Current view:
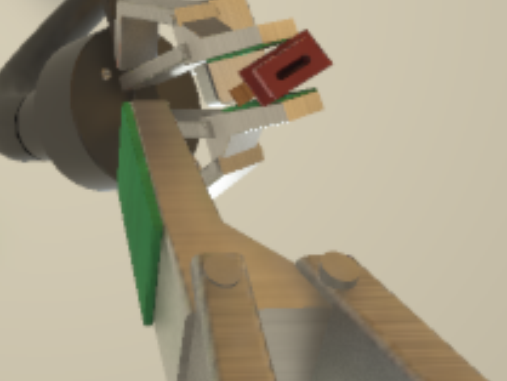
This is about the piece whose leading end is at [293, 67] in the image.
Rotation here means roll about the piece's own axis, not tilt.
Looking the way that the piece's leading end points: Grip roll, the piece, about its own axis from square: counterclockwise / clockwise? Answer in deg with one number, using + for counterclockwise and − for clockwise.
-18

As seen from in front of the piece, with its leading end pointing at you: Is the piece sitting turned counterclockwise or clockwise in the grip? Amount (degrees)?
Counterclockwise, 18°
